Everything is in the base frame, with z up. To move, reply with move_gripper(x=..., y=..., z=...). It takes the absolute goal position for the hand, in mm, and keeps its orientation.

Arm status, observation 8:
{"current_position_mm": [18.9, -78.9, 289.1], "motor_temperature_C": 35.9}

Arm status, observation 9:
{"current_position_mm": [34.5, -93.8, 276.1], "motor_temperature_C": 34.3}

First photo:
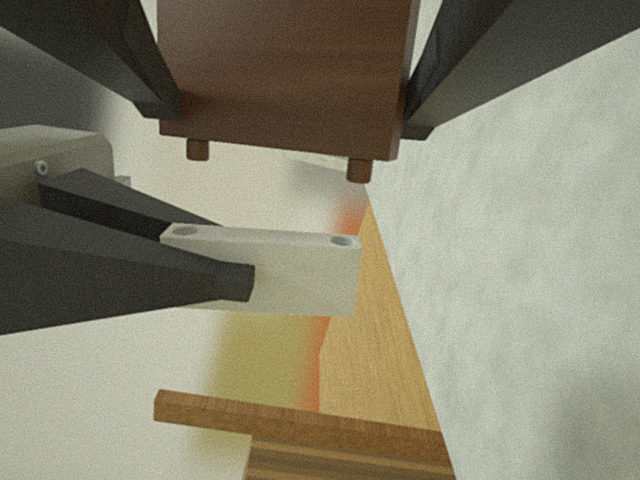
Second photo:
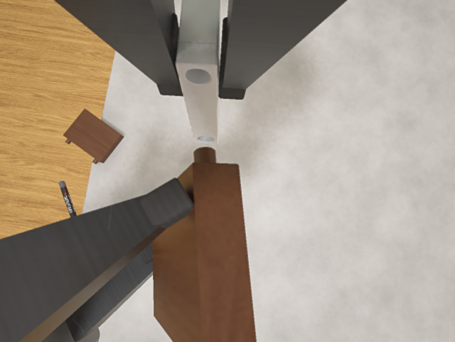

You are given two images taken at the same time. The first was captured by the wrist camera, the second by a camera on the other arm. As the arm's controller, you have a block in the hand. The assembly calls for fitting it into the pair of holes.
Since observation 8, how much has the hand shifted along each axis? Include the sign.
[15.6, -14.9, -13.0]
